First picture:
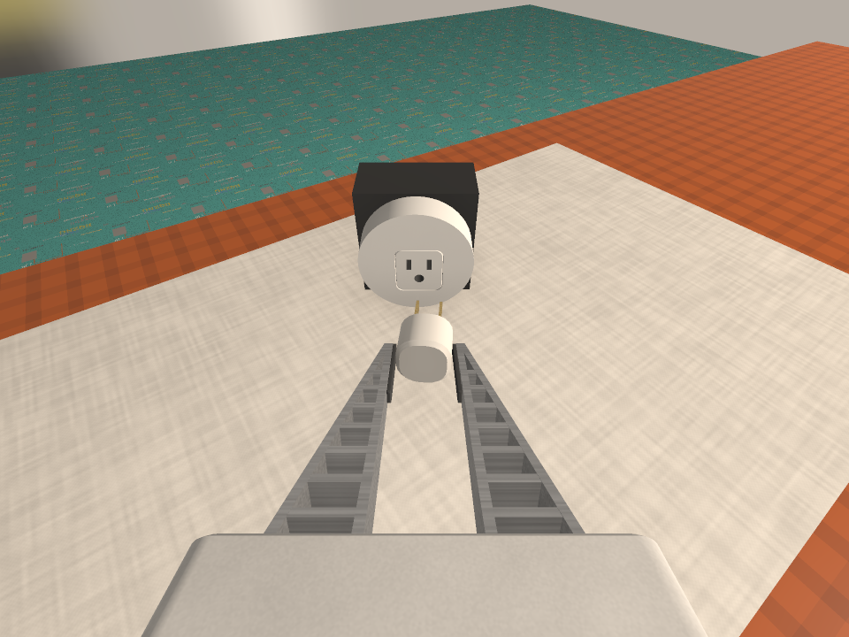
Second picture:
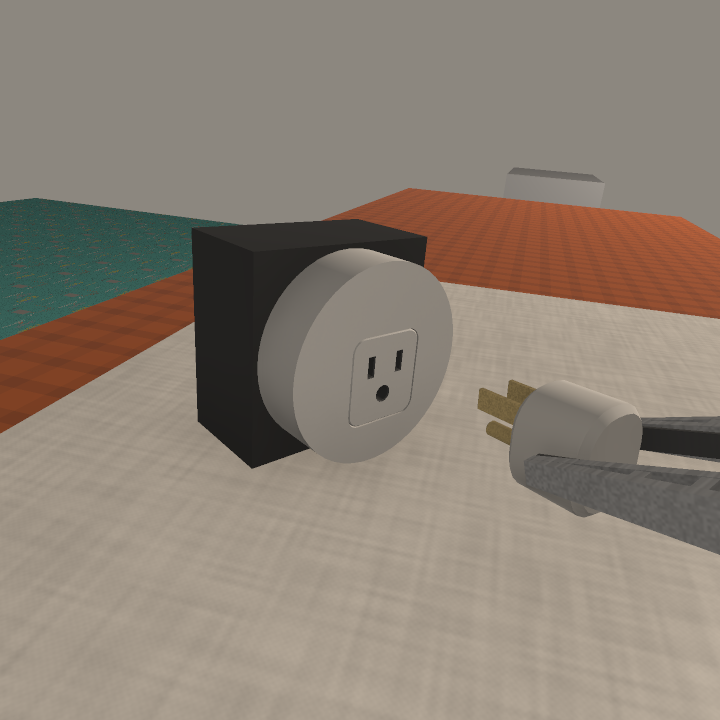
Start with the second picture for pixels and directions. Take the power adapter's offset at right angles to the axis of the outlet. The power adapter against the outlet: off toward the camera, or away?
away
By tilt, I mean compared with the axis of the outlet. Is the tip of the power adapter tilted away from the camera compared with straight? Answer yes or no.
yes
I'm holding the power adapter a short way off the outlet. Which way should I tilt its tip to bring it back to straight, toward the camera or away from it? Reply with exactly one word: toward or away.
toward
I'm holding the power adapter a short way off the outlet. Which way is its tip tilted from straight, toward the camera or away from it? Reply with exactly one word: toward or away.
away
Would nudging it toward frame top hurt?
Yes
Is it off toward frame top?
Yes
